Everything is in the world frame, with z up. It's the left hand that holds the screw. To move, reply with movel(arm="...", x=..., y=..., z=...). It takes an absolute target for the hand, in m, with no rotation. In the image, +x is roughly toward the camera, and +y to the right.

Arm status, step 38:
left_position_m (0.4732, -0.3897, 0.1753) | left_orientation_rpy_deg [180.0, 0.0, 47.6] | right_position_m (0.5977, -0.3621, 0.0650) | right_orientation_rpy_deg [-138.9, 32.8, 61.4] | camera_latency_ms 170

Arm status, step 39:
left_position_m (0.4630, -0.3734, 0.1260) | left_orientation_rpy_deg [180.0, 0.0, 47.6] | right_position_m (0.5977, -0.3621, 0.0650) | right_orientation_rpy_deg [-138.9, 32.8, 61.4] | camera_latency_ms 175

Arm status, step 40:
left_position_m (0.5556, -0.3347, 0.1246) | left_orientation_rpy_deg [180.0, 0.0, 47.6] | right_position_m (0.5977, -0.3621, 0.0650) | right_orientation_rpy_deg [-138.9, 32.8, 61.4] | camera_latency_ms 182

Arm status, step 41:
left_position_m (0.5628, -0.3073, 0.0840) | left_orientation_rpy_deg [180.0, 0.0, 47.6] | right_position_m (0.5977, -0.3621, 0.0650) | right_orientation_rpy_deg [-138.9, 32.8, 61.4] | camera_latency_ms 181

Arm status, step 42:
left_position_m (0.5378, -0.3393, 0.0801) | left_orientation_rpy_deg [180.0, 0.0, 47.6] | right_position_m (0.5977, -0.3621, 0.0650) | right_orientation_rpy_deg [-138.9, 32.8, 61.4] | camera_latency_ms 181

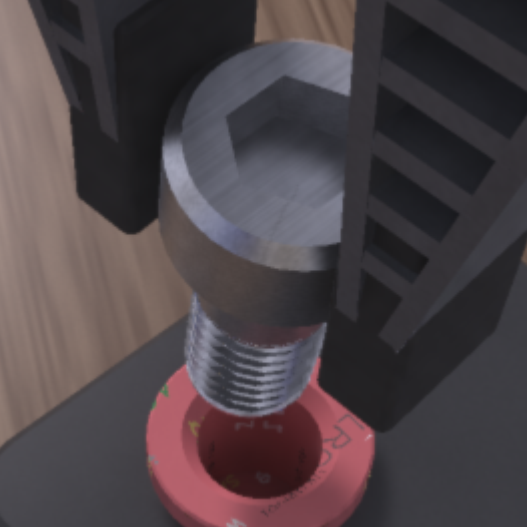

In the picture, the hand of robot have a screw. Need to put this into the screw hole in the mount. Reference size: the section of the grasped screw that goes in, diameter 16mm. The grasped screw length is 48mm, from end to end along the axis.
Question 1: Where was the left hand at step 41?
(0.5628, -0.3073, 0.0840)

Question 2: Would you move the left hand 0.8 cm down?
movel(arm="left", x=0.5378, y=-0.3393, z=0.0721)

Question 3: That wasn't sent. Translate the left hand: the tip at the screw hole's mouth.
movel(arm="left", x=0.5421, y=-0.3371, z=0.0695)
